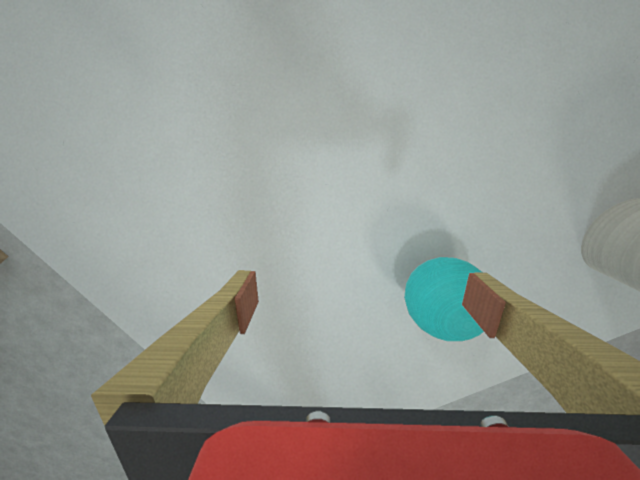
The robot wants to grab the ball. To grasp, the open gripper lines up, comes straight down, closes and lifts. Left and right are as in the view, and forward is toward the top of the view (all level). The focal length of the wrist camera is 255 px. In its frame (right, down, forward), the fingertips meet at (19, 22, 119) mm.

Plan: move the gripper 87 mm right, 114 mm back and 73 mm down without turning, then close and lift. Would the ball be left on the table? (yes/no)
yes

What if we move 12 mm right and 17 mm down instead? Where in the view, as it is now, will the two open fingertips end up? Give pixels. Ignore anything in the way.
(288, 269) and (471, 271)

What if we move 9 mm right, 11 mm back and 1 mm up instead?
(277, 307) and (480, 310)

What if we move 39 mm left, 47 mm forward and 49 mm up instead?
(13, 218) and (439, 220)

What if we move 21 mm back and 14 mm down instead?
(267, 307) and (444, 309)

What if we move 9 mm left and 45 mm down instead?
(261, 248) and (413, 249)

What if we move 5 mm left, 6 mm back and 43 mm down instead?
(268, 259) and (420, 260)

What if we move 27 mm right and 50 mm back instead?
(315, 367) and (497, 371)
